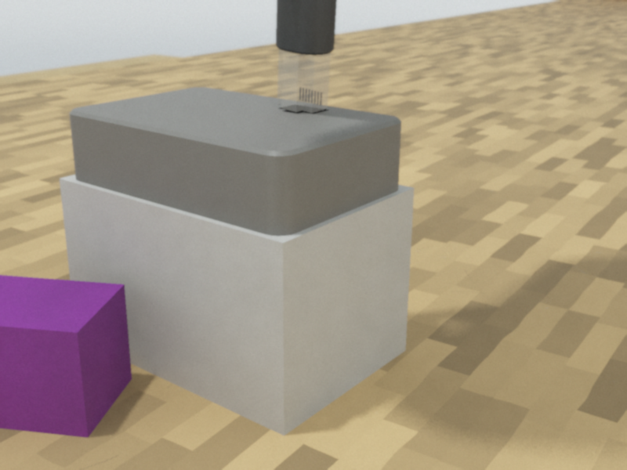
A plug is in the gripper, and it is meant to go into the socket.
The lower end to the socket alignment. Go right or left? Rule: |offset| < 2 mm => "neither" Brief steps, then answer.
Lower end at (302, 106), socket at (303, 109)
Gap along the axis ≈ 0.7 mm
Pushed straight in, it lands at (302, 109)
Its miss has a component of 1.5 px left
Scale that way ≈ 3.82 px/mm
Offset = 1.5 / 3.82 = 0.4 mm
So: neither

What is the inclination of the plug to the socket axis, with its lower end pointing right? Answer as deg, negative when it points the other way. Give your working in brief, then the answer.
Lower end at (302, 106)
20 mm back along its center line: (305, 29)
If it were straight, that would be at (302, 28)
The difference has a component of 2.9 px right
At about 3.97 px/mm, that's 2.9 / 3.97 = 0.7 mm
Its tail end leans asin(0.7 / 20) = 2° that way, so its lower end points left
So: -2

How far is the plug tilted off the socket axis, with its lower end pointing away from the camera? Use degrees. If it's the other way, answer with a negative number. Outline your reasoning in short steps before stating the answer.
If it were straight, the plug would be seen about 79° from end-on
It's seen about 74° from end-on
Its tail end leans 79 - 74 = 5° toward the camera, so its lower end points away from the camera
So: 5
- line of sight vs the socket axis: 79 deg
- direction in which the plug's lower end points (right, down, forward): [-0.05, 0.91, 0.42]
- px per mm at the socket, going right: 3.8
